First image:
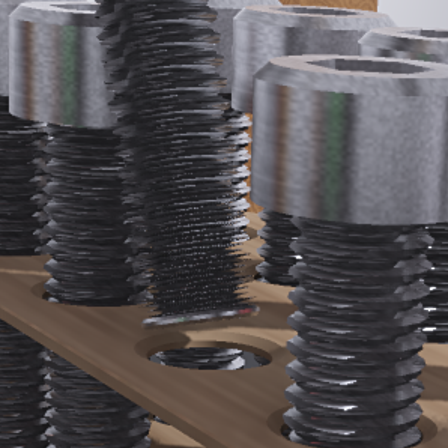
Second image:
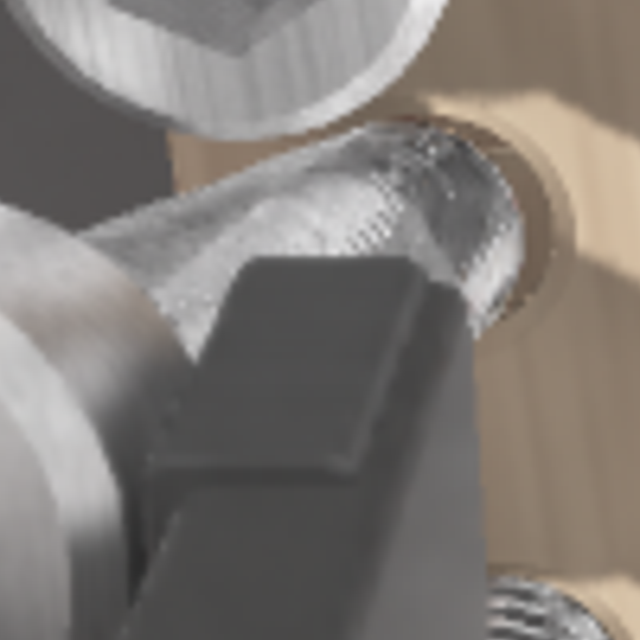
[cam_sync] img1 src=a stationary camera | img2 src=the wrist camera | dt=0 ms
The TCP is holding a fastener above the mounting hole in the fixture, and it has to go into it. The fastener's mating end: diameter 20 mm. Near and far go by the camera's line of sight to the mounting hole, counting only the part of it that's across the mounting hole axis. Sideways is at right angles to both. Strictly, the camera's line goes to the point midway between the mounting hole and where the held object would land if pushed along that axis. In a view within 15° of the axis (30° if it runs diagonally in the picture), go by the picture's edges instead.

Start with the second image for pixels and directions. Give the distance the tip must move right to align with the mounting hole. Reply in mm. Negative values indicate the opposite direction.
2

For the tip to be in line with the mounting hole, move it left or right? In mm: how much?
Right, 2 mm

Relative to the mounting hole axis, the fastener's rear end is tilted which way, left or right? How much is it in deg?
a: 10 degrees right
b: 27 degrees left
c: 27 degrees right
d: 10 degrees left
d

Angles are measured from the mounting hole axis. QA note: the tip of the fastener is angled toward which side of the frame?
Right

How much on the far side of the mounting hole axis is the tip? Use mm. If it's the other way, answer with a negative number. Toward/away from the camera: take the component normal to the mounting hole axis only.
-1

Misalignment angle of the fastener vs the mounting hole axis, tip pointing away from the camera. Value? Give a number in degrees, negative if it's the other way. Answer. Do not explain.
14

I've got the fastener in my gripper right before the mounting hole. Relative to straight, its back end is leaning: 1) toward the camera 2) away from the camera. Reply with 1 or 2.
1
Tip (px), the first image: (201, 322)
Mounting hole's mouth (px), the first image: (210, 349)
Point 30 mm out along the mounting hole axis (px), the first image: (214, 164)
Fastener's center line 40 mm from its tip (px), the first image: (164, 74)
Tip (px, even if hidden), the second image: (408, 238)
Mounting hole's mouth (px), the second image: (430, 232)
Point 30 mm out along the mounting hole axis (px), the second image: (371, 394)
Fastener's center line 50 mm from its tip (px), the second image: (238, 330)
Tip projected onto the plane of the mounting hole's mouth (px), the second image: (416, 217)
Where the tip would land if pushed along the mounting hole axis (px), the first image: (200, 348)
